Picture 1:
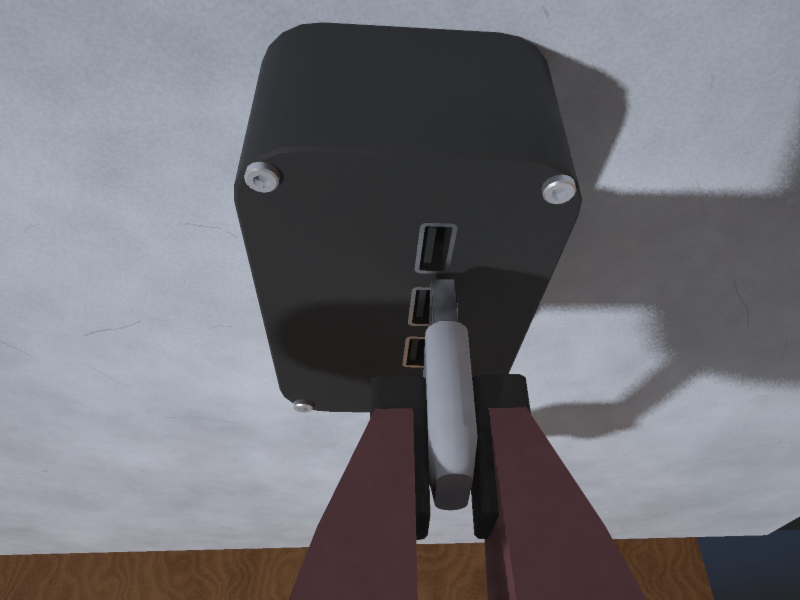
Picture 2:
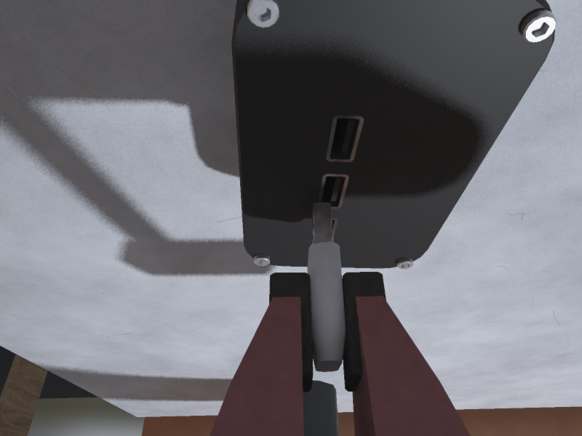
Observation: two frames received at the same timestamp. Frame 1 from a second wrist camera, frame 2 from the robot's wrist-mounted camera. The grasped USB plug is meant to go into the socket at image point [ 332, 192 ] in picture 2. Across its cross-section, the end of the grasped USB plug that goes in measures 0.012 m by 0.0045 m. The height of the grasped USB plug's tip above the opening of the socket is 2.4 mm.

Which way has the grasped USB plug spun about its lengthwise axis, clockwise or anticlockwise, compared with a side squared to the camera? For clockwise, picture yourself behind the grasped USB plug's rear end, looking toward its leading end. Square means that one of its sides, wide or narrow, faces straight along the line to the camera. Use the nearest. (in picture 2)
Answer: clockwise
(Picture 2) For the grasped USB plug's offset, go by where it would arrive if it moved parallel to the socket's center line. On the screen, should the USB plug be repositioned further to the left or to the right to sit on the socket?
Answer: It should be repositioned further to the right.
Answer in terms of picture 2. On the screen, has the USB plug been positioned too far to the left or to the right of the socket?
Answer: It has been positioned too far to the left.
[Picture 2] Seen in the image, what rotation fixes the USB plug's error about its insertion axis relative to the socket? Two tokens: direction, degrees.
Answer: clockwise 4
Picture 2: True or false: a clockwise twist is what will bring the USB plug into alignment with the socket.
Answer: True
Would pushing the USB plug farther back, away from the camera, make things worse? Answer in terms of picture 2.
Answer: Yes
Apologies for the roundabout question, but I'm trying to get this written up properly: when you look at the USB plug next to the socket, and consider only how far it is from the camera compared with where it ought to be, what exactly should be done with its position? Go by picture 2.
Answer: Move it closer to the camera
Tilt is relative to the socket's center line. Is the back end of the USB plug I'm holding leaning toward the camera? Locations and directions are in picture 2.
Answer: No.
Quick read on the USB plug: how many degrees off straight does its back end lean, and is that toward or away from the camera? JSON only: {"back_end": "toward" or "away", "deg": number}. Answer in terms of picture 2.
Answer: {"back_end": "away", "deg": 6}
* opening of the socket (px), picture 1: (425, 307)
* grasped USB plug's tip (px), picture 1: (441, 300)
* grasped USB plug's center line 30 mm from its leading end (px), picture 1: (450, 444)
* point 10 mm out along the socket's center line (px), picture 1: (427, 350)
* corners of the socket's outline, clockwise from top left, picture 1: (416, 289), (440, 290), (434, 324), (411, 323)
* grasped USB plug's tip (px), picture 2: (320, 213)
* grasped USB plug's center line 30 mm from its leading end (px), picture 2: (326, 330)
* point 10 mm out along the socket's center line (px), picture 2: (335, 225)
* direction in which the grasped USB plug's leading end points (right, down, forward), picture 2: [-0.02, -0.87, 0.49]
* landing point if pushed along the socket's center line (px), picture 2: (320, 206)
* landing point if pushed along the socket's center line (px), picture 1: (441, 289)
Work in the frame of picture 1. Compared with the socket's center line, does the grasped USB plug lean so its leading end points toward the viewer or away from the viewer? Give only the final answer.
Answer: away
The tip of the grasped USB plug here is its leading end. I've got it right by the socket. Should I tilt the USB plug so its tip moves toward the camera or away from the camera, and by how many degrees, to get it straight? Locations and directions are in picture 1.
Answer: Tip toward the camera, 6°
